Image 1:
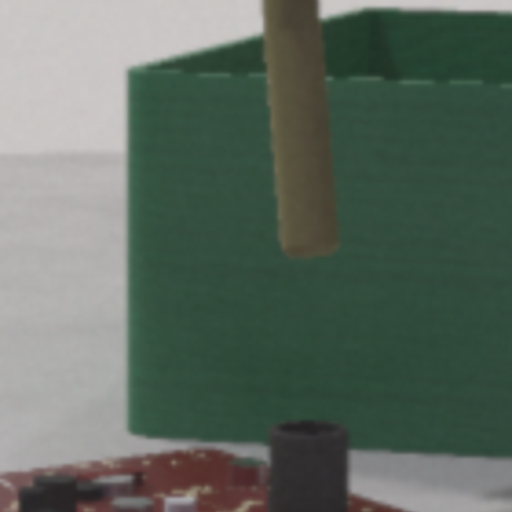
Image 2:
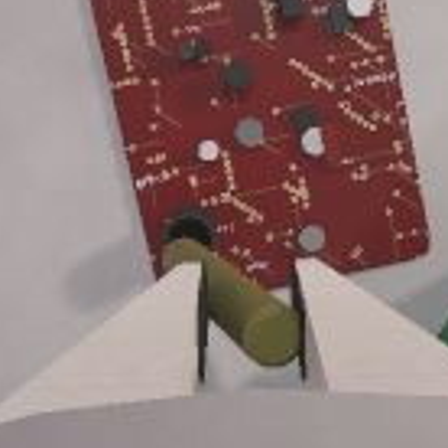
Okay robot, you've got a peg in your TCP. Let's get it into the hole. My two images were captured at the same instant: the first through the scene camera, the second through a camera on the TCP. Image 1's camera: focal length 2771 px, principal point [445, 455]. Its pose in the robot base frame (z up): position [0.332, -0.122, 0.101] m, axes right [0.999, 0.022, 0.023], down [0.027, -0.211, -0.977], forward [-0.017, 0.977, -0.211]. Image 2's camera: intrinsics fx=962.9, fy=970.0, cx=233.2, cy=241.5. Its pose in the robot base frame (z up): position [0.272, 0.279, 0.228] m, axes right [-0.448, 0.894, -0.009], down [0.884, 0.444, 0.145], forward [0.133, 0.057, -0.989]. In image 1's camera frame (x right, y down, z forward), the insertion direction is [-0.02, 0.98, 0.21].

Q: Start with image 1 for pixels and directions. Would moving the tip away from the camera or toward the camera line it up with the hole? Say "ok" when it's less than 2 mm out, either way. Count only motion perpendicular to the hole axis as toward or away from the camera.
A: ok
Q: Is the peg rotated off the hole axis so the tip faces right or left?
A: Right
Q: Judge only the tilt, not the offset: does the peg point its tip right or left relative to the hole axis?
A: Right
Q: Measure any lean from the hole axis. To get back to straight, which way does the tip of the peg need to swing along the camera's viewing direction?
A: Away from the camera
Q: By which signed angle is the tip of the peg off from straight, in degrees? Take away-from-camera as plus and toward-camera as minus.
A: -13°
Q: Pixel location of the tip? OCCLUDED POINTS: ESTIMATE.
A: [311, 255]
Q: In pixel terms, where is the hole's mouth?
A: [309, 427]
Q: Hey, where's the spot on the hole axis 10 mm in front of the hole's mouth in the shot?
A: [309, 361]
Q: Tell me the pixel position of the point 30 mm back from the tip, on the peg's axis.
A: [294, 52]
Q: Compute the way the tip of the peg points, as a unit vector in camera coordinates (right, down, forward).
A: [0.08, 1.00, -0.02]
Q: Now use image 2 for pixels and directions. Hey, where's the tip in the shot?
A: [182, 258]
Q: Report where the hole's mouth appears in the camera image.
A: [189, 239]
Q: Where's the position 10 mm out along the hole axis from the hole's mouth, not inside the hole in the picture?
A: [187, 246]
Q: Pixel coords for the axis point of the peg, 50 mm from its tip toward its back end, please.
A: [248, 314]
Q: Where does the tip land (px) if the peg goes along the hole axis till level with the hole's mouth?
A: [189, 239]
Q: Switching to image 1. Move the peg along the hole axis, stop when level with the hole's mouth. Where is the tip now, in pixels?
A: [308, 427]
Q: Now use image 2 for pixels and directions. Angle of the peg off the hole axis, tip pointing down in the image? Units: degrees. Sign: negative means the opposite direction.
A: 0
